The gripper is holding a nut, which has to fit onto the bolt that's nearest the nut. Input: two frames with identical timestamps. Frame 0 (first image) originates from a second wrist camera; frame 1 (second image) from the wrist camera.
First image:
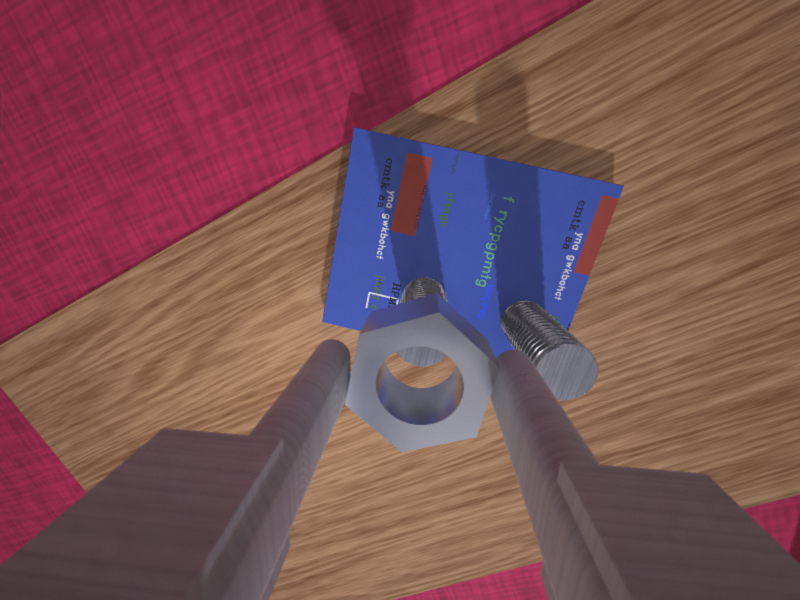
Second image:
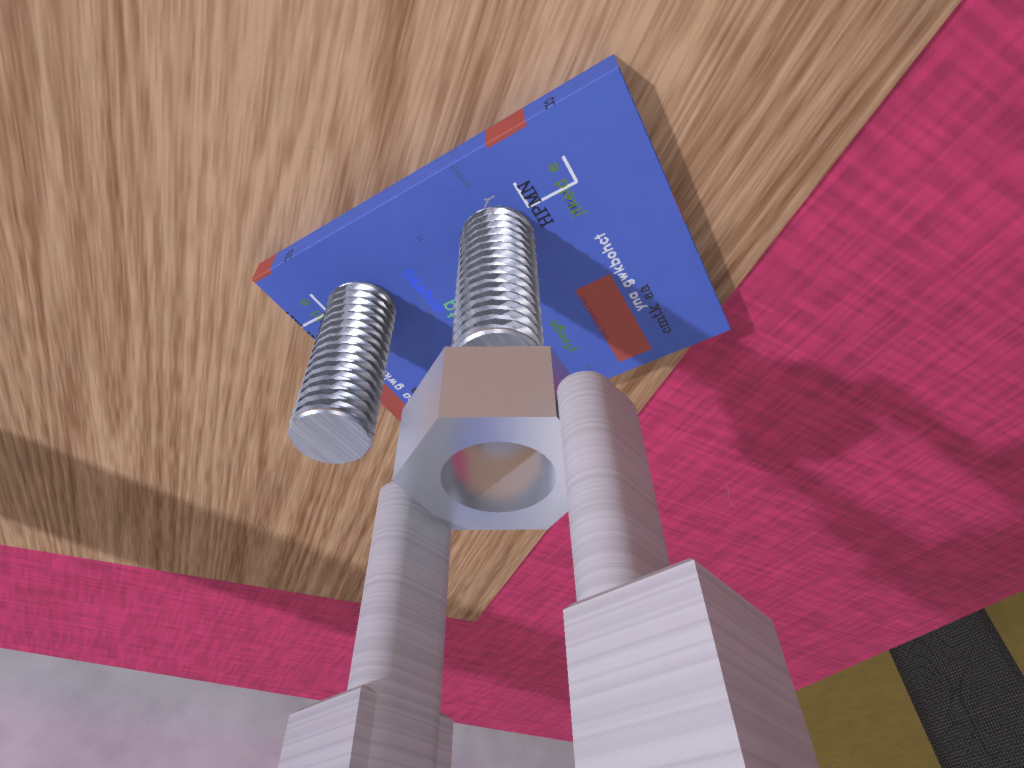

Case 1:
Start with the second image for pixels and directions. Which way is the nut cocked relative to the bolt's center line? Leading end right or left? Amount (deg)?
Right, 0.2°

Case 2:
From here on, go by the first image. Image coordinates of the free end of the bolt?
(422, 339)

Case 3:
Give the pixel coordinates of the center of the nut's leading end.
(420, 355)

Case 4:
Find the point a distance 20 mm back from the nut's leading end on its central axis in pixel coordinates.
(419, 386)

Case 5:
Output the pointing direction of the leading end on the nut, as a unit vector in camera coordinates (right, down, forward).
[0.09, -0.26, 0.96]

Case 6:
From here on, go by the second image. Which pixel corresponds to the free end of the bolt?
(497, 366)

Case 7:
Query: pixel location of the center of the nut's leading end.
(498, 407)

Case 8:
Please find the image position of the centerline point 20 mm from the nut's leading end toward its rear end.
(498, 477)

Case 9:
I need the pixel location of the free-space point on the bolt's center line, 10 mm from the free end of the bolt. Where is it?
(497, 395)

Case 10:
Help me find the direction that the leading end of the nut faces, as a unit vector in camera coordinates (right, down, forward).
[0.00, -0.70, 0.72]

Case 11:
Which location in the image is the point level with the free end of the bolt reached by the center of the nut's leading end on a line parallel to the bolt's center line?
(498, 366)

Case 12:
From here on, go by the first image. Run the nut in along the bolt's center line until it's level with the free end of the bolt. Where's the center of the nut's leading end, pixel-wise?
(421, 339)
